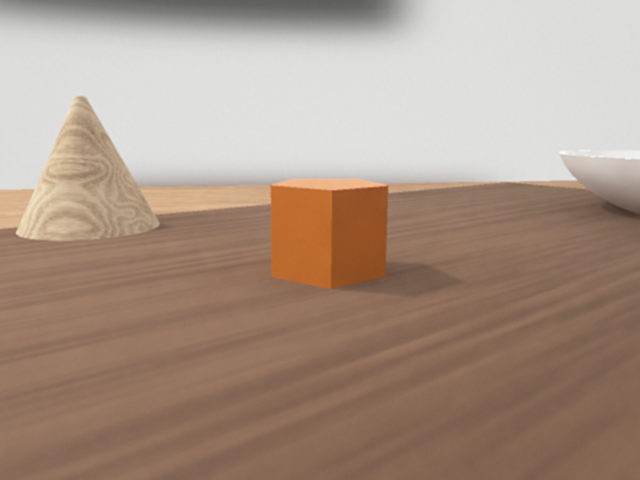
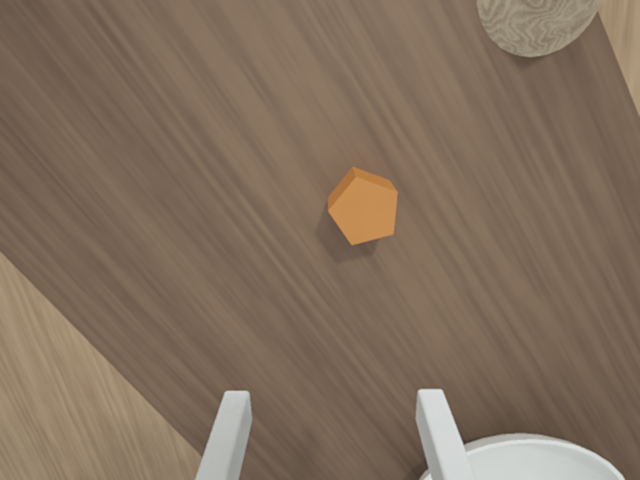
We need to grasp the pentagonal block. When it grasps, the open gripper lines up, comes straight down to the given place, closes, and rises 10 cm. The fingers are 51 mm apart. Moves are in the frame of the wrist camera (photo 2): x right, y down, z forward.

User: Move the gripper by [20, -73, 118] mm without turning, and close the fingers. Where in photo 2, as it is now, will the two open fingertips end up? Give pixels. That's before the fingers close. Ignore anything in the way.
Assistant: [317, 203] and [403, 202]

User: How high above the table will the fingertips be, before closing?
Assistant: 8 mm

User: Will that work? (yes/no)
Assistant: yes
